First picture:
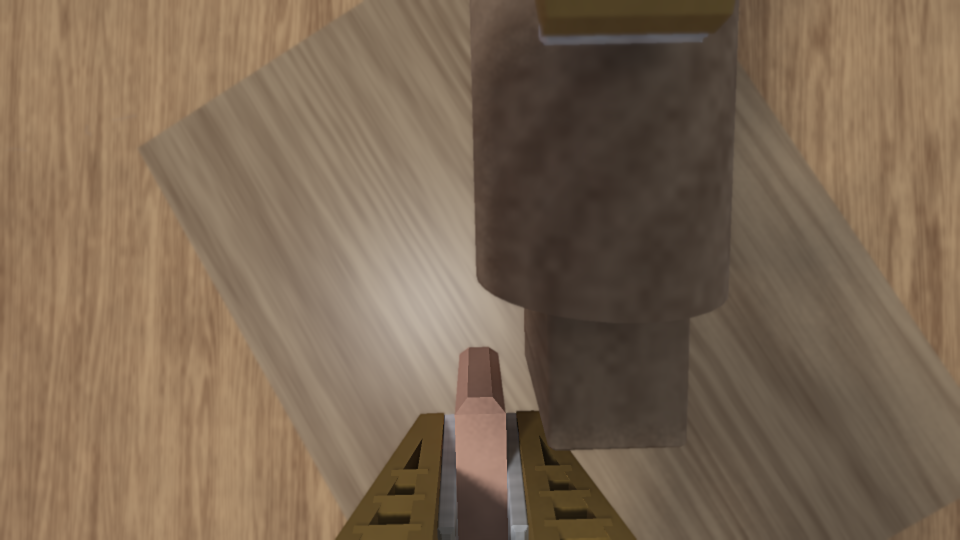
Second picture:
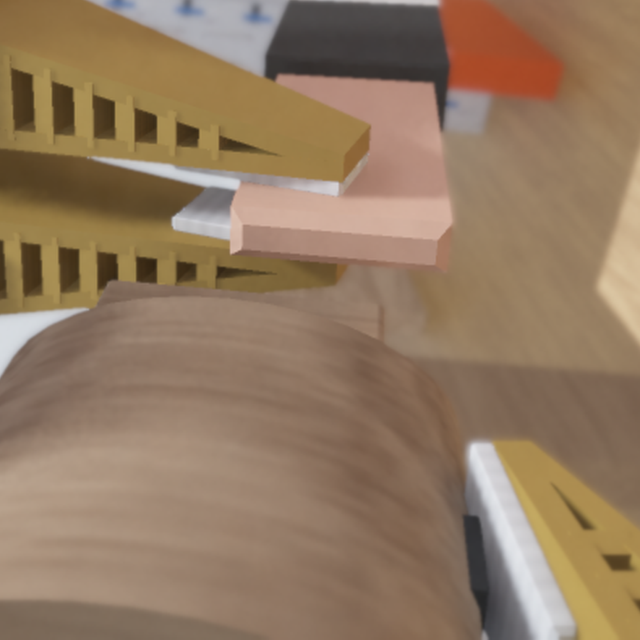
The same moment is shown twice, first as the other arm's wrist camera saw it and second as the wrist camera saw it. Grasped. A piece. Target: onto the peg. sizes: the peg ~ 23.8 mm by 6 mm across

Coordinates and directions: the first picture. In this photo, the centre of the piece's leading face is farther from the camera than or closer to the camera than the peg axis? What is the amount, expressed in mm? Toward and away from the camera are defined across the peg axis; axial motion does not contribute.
closer, 9 mm

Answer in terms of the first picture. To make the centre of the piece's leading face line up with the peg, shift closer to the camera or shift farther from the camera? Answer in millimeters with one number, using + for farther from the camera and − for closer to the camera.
9

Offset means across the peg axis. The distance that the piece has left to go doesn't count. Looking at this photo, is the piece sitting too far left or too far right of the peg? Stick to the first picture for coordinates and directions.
It's sitting too far right.

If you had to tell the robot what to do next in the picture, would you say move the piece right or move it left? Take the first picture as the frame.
I'd say move it left.
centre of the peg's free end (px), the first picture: (479, 369)
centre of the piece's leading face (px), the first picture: (590, 392)
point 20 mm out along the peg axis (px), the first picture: (475, 220)
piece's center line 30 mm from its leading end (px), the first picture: (591, 136)
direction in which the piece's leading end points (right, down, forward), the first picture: [0.02, 0.99, 0.15]
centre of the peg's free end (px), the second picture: (337, 244)
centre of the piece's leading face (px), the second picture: (241, 343)
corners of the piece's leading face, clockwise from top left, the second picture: (107, 278), (385, 303), (376, 407), (109, 379)
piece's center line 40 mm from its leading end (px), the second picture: (176, 598)
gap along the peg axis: 0 mm
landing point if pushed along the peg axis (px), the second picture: (242, 342)
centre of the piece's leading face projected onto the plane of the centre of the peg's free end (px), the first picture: (590, 393)

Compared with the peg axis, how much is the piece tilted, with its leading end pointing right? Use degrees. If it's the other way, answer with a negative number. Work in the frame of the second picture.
0

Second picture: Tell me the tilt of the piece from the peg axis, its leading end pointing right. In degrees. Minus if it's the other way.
0
